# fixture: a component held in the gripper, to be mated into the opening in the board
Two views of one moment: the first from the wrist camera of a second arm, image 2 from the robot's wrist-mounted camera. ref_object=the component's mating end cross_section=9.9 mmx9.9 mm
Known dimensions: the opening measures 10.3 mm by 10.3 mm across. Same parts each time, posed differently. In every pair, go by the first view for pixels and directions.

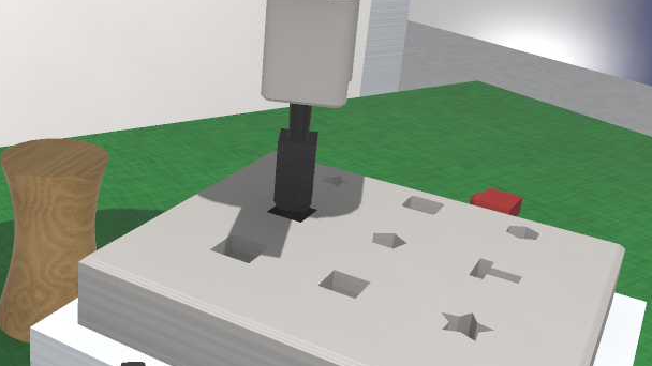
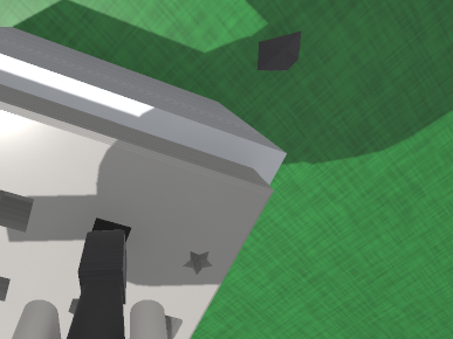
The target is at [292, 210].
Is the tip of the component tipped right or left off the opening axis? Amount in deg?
1.0° right
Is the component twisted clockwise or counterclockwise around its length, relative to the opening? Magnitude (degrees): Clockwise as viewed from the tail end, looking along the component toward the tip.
22.6° counterclockwise
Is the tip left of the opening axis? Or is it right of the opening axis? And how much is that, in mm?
0.0 mm
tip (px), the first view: [292, 205]
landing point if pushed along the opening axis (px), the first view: [292, 210]

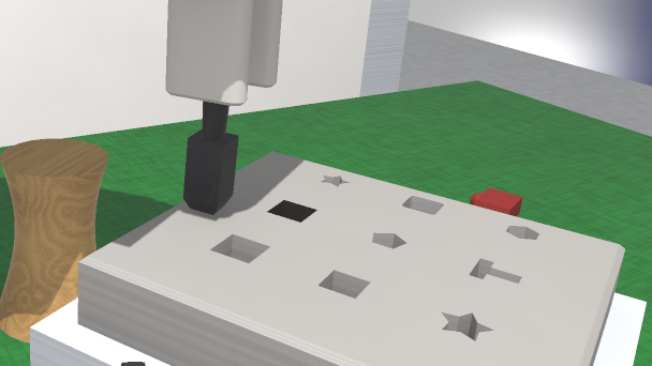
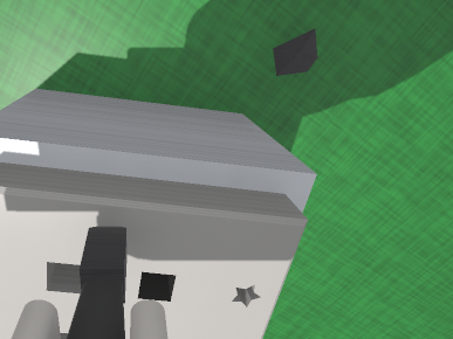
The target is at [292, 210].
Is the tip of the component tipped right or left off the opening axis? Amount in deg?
1.2° left
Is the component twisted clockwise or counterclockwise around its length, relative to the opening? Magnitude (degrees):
6.8° counterclockwise
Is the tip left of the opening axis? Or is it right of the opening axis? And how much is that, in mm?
22.6 mm left
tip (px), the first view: [207, 207]
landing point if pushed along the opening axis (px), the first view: [207, 212]

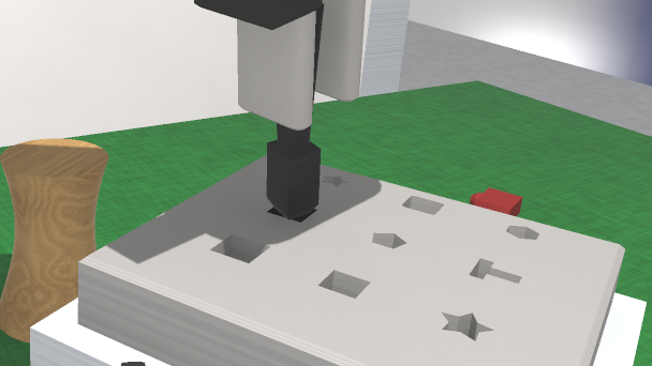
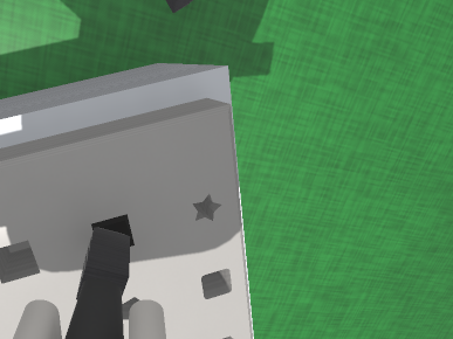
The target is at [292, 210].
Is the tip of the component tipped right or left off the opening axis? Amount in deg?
3.6° right
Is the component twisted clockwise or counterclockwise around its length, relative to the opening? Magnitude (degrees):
28.4° clockwise
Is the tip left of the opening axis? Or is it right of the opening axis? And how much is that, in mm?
0.0 mm
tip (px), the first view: [292, 210]
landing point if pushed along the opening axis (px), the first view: [291, 213]

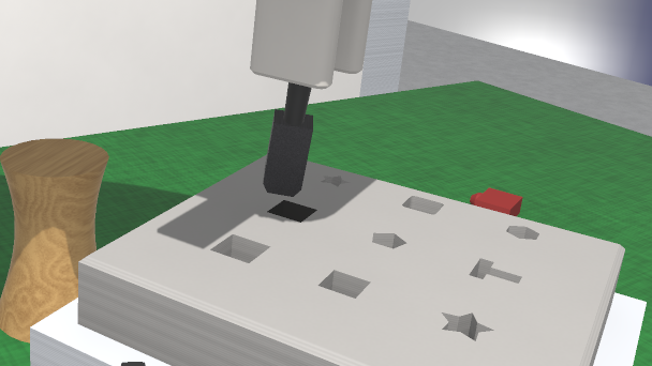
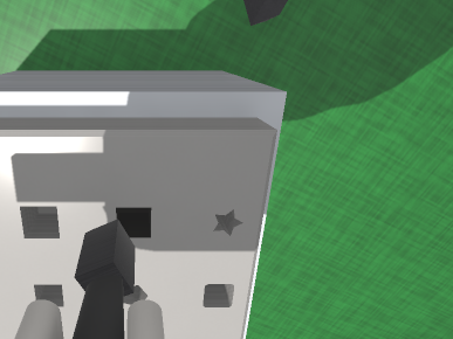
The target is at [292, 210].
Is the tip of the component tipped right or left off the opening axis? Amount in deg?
4.6° left
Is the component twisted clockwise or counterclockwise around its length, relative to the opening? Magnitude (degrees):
26.5° counterclockwise
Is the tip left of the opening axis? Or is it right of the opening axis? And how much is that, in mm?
3.6 mm left
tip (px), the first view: [280, 189]
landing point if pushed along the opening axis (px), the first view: [277, 217]
